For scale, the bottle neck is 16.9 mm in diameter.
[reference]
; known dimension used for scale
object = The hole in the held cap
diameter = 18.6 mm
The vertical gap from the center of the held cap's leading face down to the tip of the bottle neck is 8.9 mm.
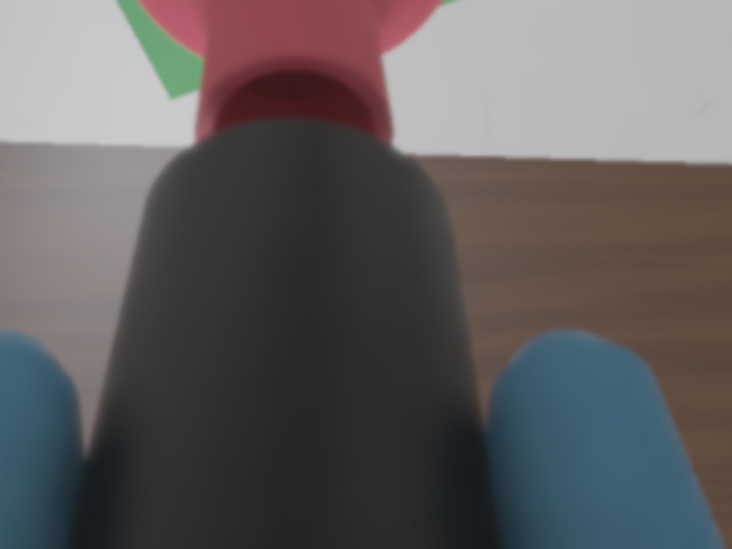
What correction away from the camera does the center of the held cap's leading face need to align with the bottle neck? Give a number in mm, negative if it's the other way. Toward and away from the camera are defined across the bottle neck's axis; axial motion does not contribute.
-0.3
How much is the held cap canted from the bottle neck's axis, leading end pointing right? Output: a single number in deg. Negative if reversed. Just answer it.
2.8
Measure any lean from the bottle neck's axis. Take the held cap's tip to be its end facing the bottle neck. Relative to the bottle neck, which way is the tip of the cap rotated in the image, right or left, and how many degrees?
Right, 2.8 degrees
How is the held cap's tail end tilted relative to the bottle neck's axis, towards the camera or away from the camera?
Away
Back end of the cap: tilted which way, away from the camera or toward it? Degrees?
Away from the camera, 4.0°
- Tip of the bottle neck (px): [294, 138]
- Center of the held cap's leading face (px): [296, 233]
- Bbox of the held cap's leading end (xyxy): [143, 114, 451, 337]
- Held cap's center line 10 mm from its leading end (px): [290, 382]
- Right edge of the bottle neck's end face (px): [394, 136]
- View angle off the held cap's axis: 52.4 degrees
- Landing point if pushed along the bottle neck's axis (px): [294, 140]
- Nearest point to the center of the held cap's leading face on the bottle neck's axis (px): [295, 230]
